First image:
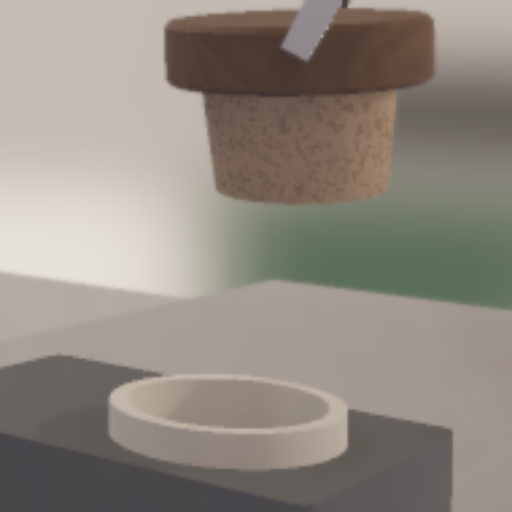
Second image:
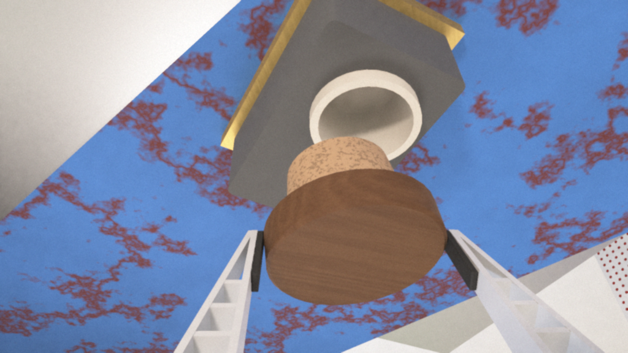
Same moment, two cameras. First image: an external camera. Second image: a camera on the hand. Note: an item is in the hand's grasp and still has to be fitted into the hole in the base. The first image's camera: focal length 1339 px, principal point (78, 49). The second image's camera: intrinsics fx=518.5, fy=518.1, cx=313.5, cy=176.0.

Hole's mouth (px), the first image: (227, 401)
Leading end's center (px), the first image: (300, 187)
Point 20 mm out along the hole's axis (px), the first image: (230, 284)
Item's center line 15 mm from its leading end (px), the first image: (298, 104)
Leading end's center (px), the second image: (338, 174)
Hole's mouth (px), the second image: (365, 126)
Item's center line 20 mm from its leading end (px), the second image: (350, 228)
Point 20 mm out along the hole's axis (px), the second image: (371, 164)
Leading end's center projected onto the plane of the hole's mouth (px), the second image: (331, 100)
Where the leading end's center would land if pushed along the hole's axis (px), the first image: (296, 388)

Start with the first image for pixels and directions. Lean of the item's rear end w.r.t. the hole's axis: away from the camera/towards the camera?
Towards

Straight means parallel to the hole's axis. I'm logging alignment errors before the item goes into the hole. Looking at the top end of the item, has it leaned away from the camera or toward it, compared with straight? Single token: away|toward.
toward

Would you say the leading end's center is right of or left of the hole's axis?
Right

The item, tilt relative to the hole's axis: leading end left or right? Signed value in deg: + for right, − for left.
3

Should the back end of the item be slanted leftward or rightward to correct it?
It should be slanted rightward.

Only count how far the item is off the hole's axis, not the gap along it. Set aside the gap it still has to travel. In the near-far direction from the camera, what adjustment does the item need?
Move it nearer the camera.

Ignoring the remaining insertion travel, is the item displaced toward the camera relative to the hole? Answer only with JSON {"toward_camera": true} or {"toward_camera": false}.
{"toward_camera": false}

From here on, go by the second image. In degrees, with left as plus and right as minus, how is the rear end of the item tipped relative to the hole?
-6°

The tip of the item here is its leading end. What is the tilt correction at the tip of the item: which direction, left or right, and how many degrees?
Right, 6°
